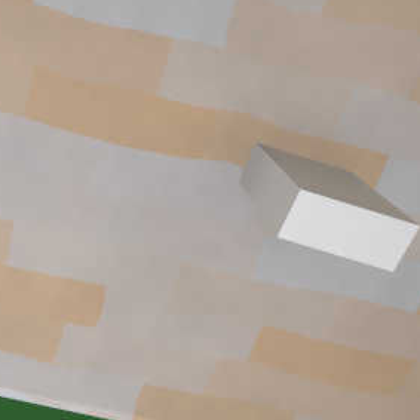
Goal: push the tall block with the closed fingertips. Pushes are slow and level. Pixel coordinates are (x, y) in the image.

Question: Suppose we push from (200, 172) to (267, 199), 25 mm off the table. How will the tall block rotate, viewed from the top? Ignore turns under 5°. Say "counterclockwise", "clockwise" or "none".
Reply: counterclockwise
